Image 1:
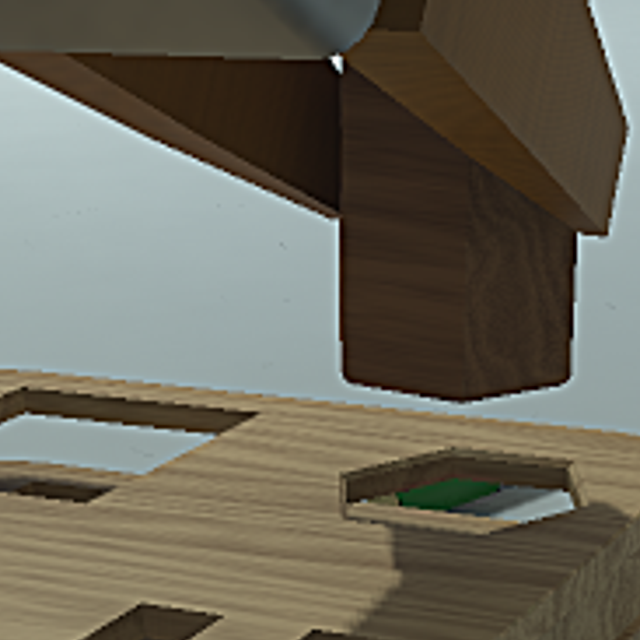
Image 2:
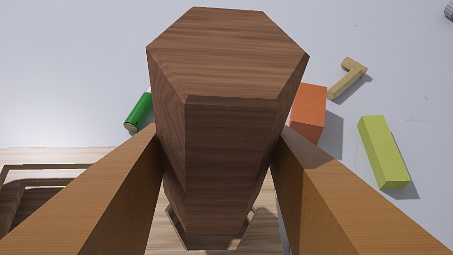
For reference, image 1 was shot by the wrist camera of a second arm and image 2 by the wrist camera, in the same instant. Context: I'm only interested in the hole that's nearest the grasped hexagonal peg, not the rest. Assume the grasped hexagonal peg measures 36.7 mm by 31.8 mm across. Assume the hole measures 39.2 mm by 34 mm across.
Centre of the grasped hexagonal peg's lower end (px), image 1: (452, 366)
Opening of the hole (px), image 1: (462, 488)
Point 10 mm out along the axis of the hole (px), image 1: (459, 423)
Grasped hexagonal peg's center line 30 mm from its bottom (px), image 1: (457, 155)
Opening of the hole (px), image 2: (211, 209)
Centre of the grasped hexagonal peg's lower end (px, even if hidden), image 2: (211, 194)
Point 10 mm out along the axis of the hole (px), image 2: (211, 200)
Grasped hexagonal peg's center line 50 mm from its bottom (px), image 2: (222, 112)
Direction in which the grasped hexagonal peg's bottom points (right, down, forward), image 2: [-0.10, 0.61, 0.79]
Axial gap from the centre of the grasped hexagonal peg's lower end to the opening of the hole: 1.90 cm
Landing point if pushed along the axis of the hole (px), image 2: (212, 214)
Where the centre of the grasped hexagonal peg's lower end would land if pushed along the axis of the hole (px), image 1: (458, 493)
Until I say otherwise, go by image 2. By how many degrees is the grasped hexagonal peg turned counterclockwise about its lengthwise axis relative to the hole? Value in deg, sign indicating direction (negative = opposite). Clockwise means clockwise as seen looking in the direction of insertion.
0
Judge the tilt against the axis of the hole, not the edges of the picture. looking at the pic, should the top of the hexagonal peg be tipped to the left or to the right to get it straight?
left
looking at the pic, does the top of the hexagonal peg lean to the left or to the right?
right
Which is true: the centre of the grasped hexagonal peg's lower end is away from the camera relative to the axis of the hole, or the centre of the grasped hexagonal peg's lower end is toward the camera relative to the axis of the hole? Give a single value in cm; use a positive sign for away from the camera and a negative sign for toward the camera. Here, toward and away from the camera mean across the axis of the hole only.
-0.20
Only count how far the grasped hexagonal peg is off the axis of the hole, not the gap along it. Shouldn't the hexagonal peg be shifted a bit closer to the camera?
No
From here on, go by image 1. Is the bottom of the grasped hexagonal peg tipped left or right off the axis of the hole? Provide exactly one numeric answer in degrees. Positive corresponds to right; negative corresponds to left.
-4
